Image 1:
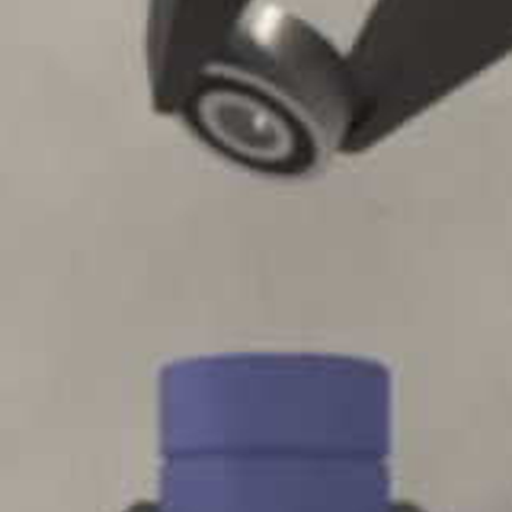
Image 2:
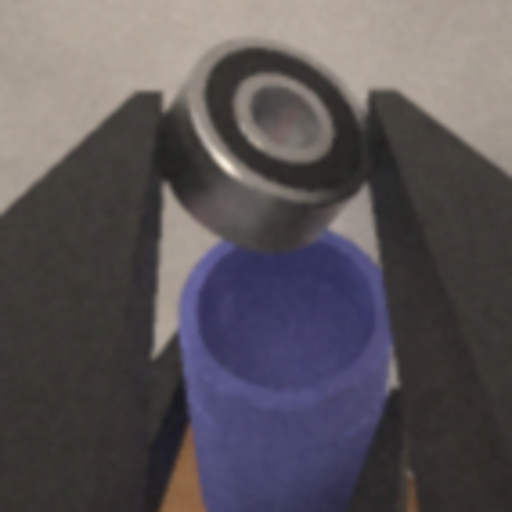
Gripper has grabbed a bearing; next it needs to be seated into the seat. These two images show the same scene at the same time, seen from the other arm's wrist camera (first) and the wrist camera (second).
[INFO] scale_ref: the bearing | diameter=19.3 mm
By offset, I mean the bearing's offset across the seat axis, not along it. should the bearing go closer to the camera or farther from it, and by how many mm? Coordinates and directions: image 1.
farther from the camera, 1.6 mm

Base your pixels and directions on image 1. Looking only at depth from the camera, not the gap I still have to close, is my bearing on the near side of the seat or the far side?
It's on the near side.

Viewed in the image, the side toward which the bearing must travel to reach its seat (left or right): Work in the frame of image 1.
Right

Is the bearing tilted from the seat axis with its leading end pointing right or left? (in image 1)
Left

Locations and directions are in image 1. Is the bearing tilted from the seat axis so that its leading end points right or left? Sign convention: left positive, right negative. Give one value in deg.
24

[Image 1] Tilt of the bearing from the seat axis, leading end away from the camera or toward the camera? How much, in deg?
Toward, 11°
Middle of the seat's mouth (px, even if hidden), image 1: x=274, y=369
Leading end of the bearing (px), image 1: x=245, y=127
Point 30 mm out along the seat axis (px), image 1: x=273, y=91
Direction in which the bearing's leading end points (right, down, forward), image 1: [-0.41, 0.88, -0.22]
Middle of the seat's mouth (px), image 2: x=285, y=308
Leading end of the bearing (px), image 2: x=248, y=166
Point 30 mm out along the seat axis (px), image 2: x=282, y=134
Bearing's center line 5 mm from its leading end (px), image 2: x=270, y=136
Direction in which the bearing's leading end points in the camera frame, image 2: [-0.42, 0.62, 0.66]
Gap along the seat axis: 25.5 mm
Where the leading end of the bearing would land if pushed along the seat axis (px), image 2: x=255, y=310
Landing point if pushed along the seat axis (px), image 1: x=245, y=367

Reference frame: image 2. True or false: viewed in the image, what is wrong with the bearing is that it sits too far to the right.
False

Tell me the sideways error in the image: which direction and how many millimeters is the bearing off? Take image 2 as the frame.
Left, 3.4 mm

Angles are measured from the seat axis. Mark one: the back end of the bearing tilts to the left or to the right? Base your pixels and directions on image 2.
right

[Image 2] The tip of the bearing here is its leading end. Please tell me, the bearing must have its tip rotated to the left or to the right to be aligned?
To the right.
